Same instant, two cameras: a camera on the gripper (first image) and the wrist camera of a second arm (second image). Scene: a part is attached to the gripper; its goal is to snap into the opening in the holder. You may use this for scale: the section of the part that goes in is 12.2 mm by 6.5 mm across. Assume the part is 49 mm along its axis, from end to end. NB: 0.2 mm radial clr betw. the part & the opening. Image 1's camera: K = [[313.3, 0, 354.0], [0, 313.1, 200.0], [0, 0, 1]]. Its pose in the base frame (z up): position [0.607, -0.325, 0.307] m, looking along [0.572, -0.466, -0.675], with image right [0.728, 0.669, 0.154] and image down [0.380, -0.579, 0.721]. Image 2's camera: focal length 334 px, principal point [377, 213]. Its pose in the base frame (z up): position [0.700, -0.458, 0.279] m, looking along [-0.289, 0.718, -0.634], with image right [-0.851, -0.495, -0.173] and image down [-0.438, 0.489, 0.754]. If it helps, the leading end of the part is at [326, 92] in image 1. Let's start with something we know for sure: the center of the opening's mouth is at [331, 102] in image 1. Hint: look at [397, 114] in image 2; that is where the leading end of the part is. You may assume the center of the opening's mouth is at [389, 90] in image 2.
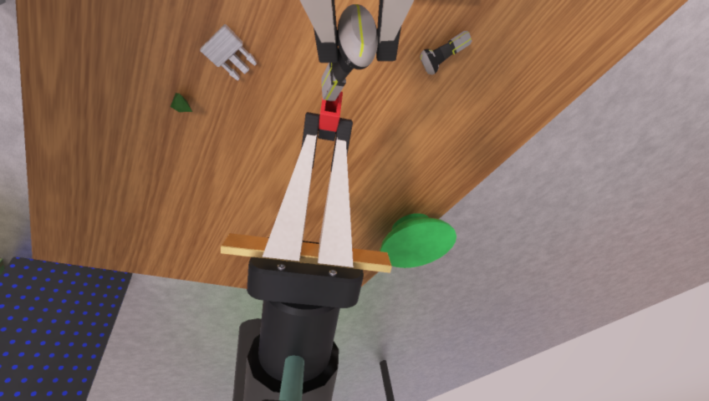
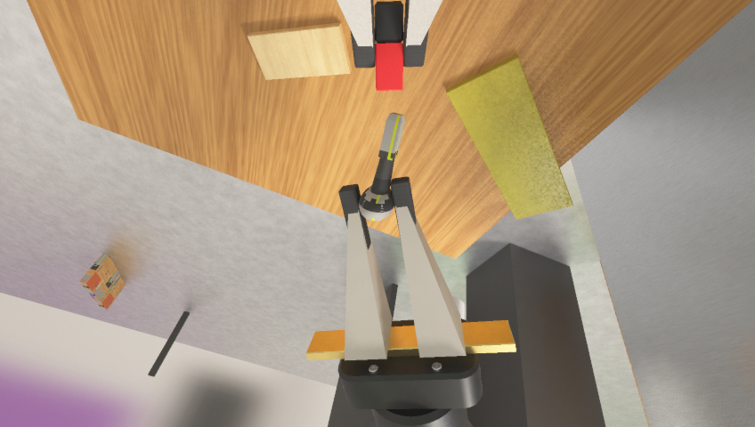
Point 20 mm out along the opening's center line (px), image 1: [335, 79]
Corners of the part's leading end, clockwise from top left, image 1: [321, 83], [330, 85], [331, 100], [322, 99]
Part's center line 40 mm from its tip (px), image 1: [355, 40]
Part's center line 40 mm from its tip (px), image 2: [378, 198]
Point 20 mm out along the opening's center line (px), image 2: [389, 137]
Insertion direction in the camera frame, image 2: [-0.02, -0.93, -0.36]
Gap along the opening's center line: 9.9 mm
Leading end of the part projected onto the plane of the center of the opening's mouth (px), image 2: [397, 90]
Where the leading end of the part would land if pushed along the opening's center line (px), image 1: [325, 102]
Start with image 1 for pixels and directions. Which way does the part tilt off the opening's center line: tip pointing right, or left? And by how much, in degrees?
Left, 13°
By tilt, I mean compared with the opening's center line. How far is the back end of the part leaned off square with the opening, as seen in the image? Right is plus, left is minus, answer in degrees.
13°
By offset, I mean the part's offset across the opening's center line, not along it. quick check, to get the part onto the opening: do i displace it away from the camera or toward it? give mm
away from the camera, 1.0 mm
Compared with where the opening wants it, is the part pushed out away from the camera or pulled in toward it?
Pulled in
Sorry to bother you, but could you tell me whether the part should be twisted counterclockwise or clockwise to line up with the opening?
Clockwise
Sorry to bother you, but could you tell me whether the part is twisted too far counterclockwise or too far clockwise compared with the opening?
Counterclockwise
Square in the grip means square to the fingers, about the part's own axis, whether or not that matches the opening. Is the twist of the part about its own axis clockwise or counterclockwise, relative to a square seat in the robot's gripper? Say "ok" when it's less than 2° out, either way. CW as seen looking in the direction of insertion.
Counterclockwise
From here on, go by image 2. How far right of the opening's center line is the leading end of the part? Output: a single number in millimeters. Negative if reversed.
3.6
